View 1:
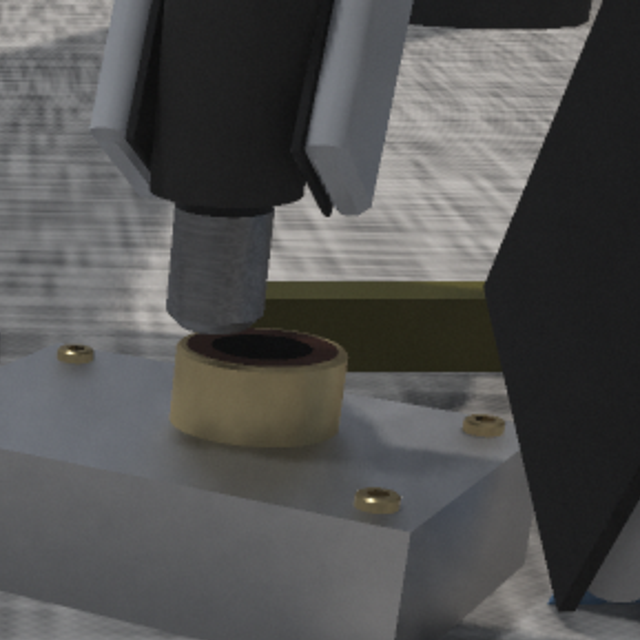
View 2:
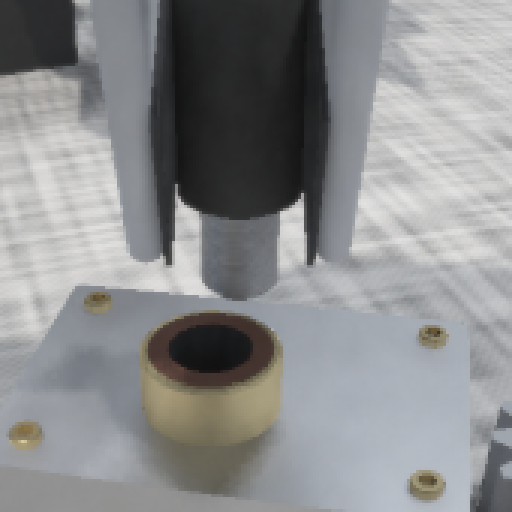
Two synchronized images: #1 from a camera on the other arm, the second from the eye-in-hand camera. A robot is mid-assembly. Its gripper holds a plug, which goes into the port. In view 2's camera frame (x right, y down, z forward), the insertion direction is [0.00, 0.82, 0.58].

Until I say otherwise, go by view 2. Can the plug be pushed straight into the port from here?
Not yet. Move the plug 0.0038 m to the left and 0.0085 m nearer to the camera. Then slide it straight in.
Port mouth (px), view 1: (261,347)
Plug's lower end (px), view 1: (213,325)
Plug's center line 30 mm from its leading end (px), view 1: (242,28)
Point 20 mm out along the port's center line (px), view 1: (283,160)
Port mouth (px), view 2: (210,348)
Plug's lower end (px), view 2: (239,287)
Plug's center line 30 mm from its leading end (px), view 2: (239,69)
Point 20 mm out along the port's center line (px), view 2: (208,208)
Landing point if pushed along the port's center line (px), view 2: (239,311)
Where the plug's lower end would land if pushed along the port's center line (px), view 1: (209,361)
